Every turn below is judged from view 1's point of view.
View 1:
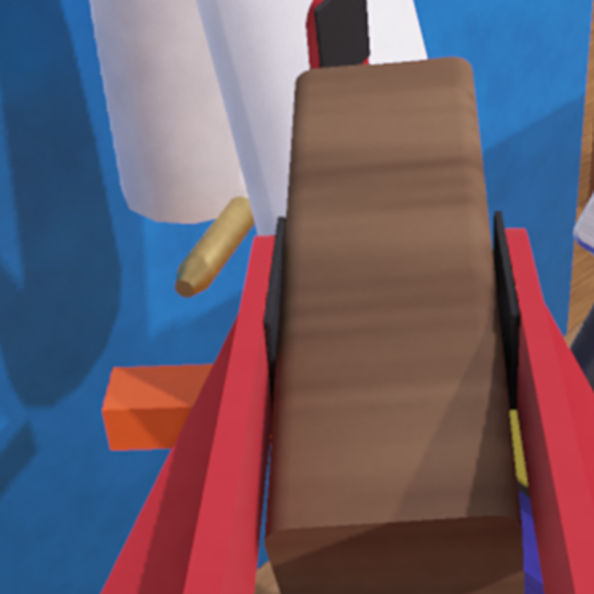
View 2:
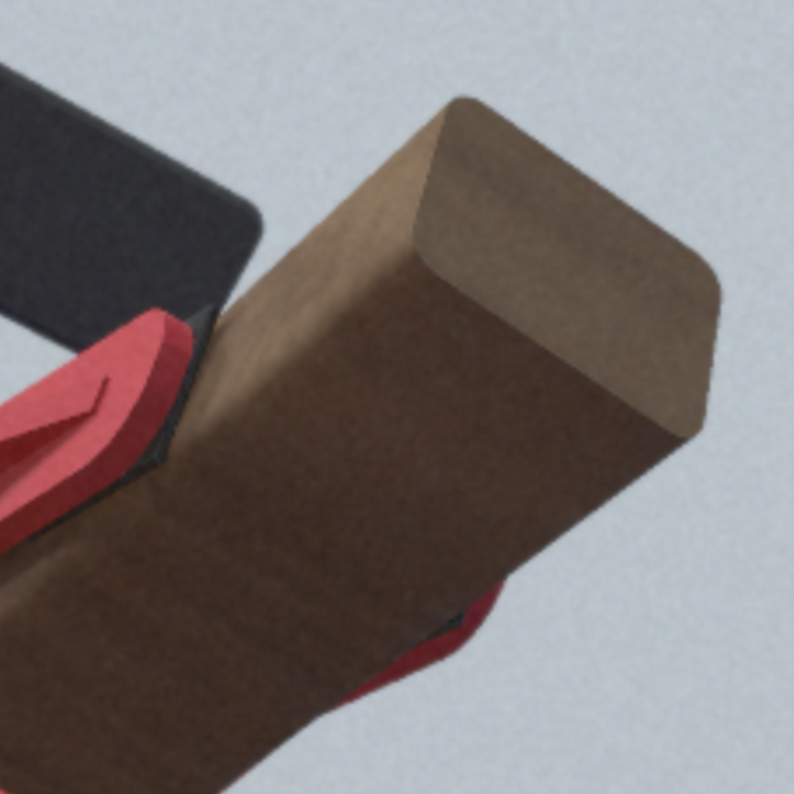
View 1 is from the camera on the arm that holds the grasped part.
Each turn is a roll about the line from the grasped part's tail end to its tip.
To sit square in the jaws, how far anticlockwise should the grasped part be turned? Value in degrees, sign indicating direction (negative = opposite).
-4.3

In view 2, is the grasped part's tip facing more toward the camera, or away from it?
toward
